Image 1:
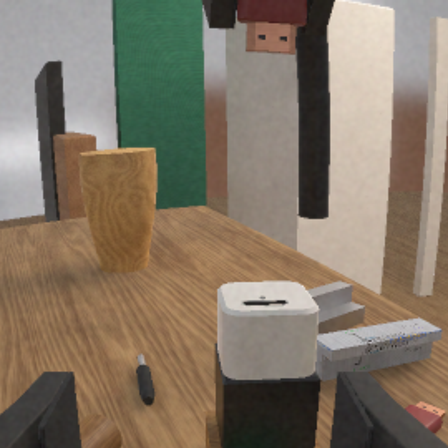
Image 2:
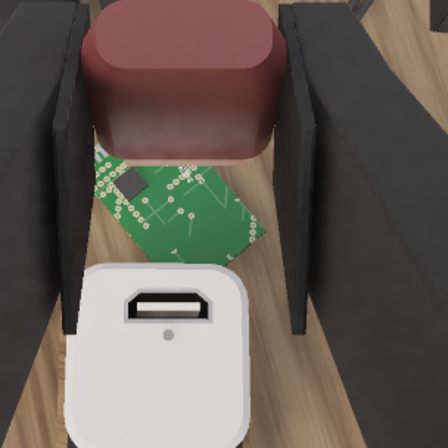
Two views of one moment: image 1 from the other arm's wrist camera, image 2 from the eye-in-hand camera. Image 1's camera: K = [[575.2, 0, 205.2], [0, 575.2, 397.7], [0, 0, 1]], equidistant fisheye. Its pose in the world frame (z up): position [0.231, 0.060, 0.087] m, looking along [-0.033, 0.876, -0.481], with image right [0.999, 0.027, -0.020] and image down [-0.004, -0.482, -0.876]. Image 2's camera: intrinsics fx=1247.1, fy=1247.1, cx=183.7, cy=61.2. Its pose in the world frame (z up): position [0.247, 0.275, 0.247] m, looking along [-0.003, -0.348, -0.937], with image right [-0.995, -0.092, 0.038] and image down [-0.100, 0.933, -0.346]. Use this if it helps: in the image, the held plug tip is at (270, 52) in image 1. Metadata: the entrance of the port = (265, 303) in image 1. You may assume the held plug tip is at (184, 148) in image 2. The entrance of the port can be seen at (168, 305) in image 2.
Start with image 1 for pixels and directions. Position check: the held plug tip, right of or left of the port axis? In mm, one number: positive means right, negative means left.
1
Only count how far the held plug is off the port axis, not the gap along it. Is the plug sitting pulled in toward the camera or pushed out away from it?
Pulled in toward the camera, 6 mm.
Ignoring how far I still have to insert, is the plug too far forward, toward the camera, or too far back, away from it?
It's too far forward.
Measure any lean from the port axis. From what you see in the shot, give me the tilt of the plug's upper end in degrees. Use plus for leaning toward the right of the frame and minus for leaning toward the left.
2°
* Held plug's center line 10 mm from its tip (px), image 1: (271, 20)
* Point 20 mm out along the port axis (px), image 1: (266, 244)
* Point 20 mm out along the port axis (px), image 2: (171, 285)
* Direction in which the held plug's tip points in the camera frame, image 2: [0.00, 0.35, 0.94]
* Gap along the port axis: 80 mm
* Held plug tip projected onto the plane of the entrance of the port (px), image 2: (167, 273)
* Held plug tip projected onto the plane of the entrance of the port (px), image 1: (268, 309)
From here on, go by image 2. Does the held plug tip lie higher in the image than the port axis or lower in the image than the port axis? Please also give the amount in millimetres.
Higher, 6 mm
